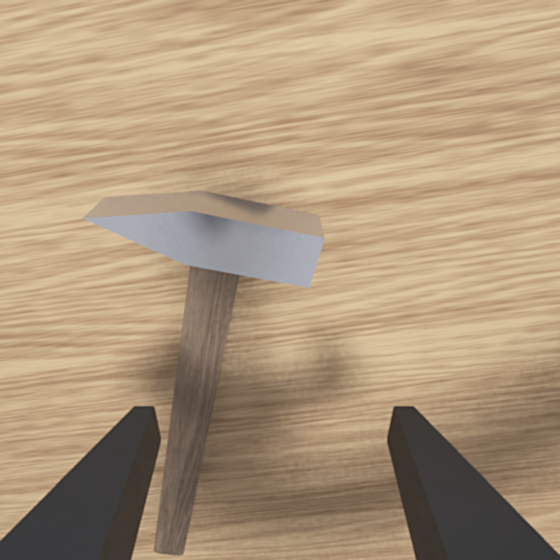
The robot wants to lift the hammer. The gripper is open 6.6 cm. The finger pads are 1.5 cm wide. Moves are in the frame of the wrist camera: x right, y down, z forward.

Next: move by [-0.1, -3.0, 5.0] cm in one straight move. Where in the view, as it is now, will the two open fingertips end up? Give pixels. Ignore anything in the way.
[192, 306] and [356, 306]

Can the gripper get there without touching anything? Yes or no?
Yes

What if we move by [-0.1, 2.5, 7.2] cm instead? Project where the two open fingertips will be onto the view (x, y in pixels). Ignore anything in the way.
[201, 423] and [346, 423]

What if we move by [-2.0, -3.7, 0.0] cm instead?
[87, 293] and [320, 294]
